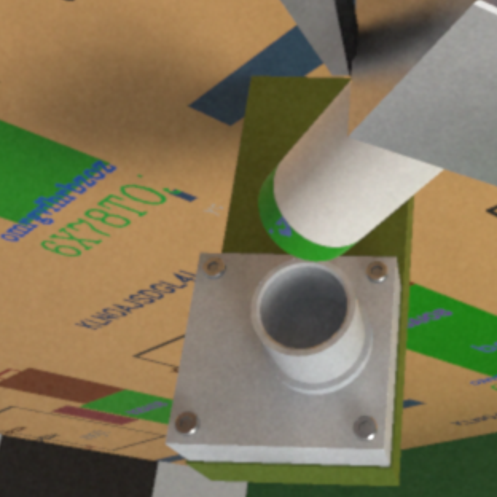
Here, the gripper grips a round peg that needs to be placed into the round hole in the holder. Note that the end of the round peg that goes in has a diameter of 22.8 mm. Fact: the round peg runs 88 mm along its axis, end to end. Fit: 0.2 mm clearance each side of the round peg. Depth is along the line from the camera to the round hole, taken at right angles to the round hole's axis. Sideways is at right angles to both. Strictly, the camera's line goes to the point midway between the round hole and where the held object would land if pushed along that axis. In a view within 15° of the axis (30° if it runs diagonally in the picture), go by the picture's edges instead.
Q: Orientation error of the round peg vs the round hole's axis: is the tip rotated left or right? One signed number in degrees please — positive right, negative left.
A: -31

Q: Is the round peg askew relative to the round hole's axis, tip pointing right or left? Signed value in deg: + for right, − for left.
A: -31

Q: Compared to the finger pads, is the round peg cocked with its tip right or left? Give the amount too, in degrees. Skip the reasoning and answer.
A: 33° left

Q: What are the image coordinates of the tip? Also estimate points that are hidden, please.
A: (305, 215)

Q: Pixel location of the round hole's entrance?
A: (303, 305)

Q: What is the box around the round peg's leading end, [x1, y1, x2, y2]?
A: [263, 176, 344, 256]

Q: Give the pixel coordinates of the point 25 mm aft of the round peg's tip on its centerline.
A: (359, 162)

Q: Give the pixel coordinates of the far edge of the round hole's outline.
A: (289, 268)

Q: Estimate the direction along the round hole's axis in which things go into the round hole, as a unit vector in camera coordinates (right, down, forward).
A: [0.00, 0.47, 0.88]

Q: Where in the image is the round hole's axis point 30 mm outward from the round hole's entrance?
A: (282, 259)

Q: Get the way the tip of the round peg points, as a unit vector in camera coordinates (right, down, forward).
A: [-0.54, 0.42, 0.73]

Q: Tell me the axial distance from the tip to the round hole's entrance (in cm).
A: 4.82

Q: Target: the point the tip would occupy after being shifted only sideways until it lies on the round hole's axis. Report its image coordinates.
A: (267, 225)

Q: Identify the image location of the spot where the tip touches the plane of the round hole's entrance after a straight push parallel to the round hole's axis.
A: (333, 297)
